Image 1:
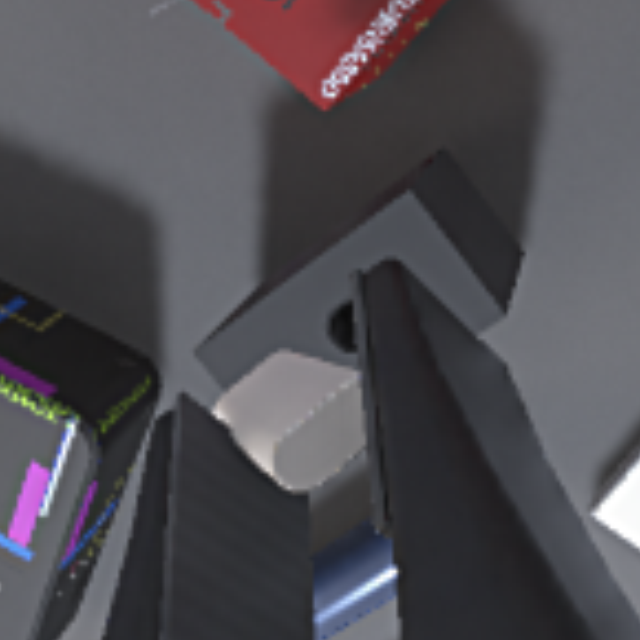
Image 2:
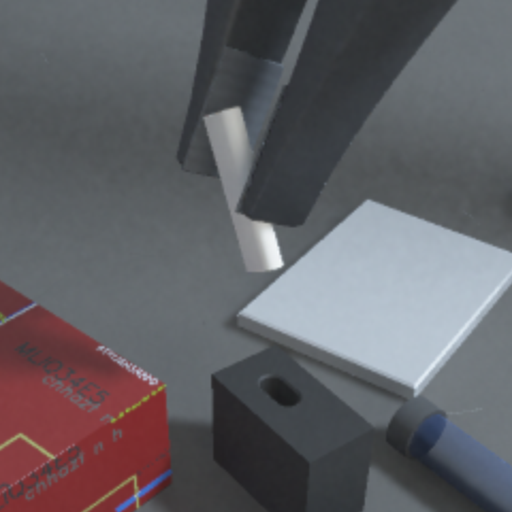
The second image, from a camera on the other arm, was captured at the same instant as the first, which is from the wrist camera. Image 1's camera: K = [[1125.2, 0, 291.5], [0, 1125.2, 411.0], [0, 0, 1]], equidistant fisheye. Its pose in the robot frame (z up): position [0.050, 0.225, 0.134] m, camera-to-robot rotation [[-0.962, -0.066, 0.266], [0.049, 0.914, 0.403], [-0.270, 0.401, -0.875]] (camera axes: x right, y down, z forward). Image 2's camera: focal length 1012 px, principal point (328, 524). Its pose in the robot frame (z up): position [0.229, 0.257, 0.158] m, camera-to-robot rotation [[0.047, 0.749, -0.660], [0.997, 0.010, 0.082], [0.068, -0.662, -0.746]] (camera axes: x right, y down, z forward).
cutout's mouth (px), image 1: (370, 315)
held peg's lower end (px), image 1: (260, 393)
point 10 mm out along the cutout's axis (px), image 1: (348, 348)
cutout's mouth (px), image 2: (279, 390)
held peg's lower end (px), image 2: (265, 269)
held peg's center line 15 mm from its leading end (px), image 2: (240, 182)
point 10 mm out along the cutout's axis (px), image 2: (281, 350)
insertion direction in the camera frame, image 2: [-0.07, 0.66, 0.75]
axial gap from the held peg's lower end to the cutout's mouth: 30 mm
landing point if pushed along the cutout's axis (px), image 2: (261, 398)
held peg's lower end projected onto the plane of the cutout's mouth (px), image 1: (345, 282)
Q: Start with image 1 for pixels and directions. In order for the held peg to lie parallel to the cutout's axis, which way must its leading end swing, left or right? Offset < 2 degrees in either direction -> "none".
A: right
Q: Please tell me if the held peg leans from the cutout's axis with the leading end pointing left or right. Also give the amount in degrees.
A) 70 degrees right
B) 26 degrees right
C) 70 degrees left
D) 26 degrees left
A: D
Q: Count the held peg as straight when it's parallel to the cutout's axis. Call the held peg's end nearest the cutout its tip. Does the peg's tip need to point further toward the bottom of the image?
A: No
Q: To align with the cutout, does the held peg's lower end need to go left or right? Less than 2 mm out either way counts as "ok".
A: right
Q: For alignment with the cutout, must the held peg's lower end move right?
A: yes
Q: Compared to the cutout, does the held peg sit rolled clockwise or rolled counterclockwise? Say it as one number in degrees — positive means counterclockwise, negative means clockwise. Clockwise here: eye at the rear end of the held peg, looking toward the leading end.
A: -1
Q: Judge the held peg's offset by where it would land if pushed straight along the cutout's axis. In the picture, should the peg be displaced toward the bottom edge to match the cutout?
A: Yes
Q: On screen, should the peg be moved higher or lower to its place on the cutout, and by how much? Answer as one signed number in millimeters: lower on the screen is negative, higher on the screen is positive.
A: -3 mm
